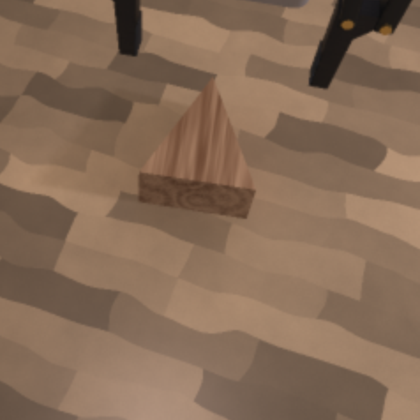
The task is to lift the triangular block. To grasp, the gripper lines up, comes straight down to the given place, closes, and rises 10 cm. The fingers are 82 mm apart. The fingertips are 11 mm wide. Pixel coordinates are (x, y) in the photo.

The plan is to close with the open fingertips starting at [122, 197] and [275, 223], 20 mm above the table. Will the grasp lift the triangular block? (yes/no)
no
